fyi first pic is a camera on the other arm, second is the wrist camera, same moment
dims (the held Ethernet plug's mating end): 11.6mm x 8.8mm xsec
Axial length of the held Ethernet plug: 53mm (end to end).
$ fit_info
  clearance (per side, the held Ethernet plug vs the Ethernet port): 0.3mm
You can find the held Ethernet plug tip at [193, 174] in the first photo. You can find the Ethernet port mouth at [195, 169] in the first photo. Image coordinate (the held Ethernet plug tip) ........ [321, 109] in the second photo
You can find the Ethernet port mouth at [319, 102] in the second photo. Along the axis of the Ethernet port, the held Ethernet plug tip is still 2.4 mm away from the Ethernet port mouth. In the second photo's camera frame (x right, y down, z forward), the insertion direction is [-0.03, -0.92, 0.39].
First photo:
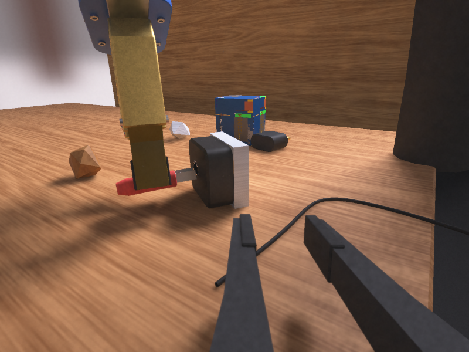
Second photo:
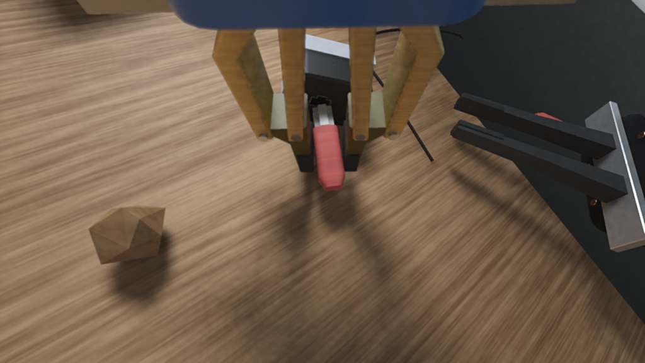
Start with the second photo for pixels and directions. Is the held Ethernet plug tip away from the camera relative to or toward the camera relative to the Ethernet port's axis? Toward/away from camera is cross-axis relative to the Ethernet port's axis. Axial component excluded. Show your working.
The second photo: tip at [321, 109], Ethernet port at [319, 102]
The first photo: tip at [193, 174], Ethernet port at [195, 169]
Let g be the gap along the axis, d the offset away from the second photo's camera, and s the offset to the right in the second photo
s ≈ 1.1 mm
In the second photo it looks 4.2 mm out along the axis: 0.79 g + 0.62 d = 4.2
In the first photo it looks 3.7 mm across the axis (down is positive): 1.0 d + 0.01 s = 3.7
Solving: g = 2.4 mm, d = 3.7 mm
Answer: Away
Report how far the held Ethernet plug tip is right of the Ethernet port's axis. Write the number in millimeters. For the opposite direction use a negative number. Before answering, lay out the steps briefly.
Tip at [321, 109], Ethernet port at [319, 102]
Gap along the axis ≈ 2.4 mm
Pushed straight in, it lands at [321, 106]
Its miss has a component of 1.7 px right
Scale that way ≈ 1.59 px/mm
Offset = 1.7 / 1.59 = 1.1 mm
Answer: +1.1
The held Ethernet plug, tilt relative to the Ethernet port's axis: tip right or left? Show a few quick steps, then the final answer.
Tip at [321, 109]
50 mm back along its center line: [332, 182]
If it were straight, that would be at [324, 182]
The difference has a component of 7.7 px right
At about 1.77 px/mm, that's 7.7 / 1.77 = 4.4 mm
Its tail end leans asin(4.4 / 50) = 5° that way, so its tip points left
Answer: Left
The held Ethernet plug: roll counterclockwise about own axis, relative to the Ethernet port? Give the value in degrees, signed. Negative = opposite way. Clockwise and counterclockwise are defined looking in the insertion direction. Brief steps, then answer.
Across its tip, its midline runs from [312, 110] to [330, 108]
Matched to the Ethernet port, that would run from [313, 108] to [330, 110]
So it's rolled about 19° counterclockwise
Answer: +19
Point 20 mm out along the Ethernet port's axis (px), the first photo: [168, 173]
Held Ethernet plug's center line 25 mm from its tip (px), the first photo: [160, 180]
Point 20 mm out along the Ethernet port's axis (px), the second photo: [320, 130]
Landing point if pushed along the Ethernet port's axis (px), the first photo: [197, 174]
